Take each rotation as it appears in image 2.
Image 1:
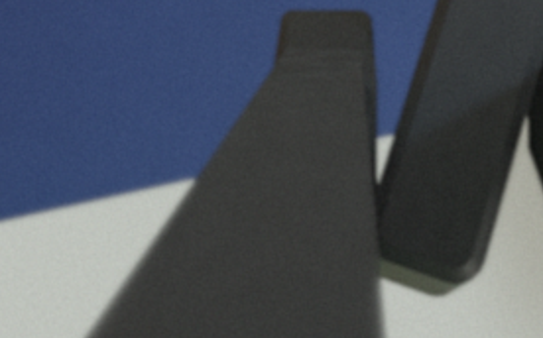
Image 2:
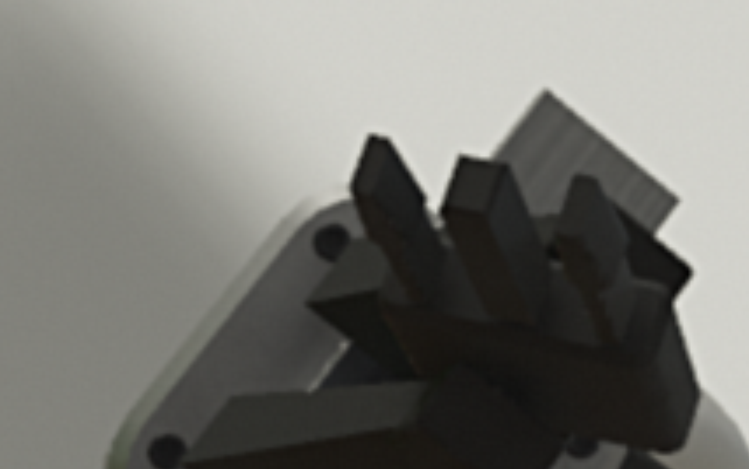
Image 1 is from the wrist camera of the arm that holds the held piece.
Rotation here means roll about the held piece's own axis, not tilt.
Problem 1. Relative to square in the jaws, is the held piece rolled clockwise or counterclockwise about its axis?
Counterclockwise
